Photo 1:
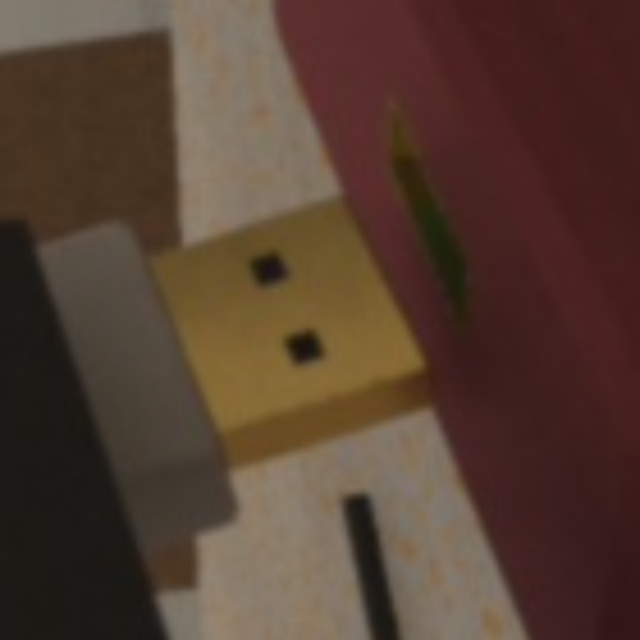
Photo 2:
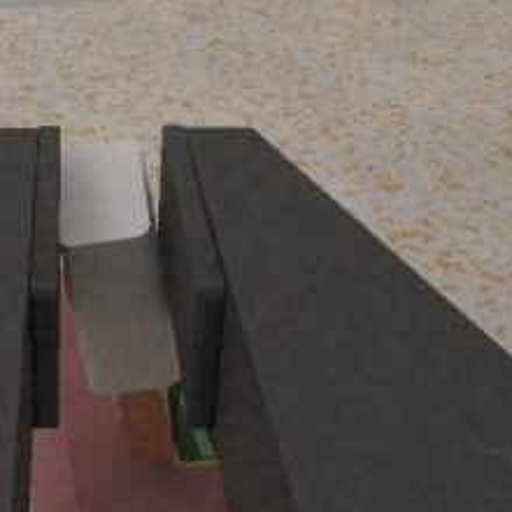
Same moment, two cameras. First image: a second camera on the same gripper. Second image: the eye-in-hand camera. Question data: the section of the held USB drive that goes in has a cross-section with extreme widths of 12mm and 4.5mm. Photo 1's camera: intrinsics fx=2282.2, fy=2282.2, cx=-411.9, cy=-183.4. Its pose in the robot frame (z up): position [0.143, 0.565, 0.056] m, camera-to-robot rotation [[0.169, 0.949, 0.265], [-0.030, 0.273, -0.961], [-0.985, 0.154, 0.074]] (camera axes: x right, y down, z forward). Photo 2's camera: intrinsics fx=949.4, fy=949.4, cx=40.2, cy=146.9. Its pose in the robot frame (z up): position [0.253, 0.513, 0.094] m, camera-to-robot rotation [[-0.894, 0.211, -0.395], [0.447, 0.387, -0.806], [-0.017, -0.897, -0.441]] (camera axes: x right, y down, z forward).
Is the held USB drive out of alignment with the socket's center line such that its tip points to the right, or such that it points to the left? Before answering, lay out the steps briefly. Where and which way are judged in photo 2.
Tip at (148, 415)
20 mm back along its center line: (117, 268)
If it were straight, that would be at (154, 252)
The difference has a component of 35.5 px to the left
At about 10.69 px/mm, that's 35.5 / 10.69 = 3.3 mm
Its back end leans asin(3.3 / 20) = 9° that way, so its tip points to the right
So: right
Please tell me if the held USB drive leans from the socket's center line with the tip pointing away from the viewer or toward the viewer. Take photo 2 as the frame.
away
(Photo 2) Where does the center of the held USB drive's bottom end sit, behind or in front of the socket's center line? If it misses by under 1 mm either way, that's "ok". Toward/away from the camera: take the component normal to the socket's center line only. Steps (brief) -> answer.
Photo 2: tip at (148, 415), socket at (188, 418)
Photo 1: tip at (390, 296), socket at (426, 212)
Let g be the gap along the axis, d the offset away from photo 2's camera, and s the offset to the right in photo 2
s ≈ -4.3 mm
In photo 2 it looks -0.2 mm out along the axis: 0.75 g + 0.67 d + 0.02 s = -0.2
In photo 1 it looks 4.3 mm across the axis (down is positive): -0.9 d - 0.45 s = 4.3
Solving: g = 2.2 mm, d = -2.6 mm
So: in front
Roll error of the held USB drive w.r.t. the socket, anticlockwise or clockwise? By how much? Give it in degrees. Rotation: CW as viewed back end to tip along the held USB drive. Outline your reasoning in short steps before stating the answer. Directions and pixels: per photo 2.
Across its tip, its midline runs from (126, 418) to (169, 413)
Matched to the socket, that would run from (126, 420) to (169, 410)
So it's rolled about 8° clockwise
So: clockwise, 8 degrees
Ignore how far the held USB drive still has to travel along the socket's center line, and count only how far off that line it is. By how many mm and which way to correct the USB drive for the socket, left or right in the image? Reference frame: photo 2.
4.3 mm right
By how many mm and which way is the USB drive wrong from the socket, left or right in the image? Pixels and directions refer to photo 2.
4.3 mm left
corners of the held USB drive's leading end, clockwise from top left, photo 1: (343, 189), (432, 366), (439, 407), (352, 232)
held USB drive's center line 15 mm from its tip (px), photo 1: (132, 381)
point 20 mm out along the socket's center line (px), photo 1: (62, 262)
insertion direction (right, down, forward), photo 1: [0.99, -0.15, -0.07]
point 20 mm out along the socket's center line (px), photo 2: (199, 260)
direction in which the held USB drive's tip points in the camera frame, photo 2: [0.20, 0.83, 0.52]
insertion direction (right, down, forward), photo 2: [0.02, 0.90, 0.44]
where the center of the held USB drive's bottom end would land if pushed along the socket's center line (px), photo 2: (147, 432)
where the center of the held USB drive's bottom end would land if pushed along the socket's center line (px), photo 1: (431, 290)
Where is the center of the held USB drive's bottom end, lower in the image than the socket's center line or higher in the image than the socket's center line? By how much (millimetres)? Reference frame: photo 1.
lower, 4.2 mm
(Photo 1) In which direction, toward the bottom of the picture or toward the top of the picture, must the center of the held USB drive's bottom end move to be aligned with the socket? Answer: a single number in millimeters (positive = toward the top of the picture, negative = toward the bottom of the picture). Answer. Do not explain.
+4.2
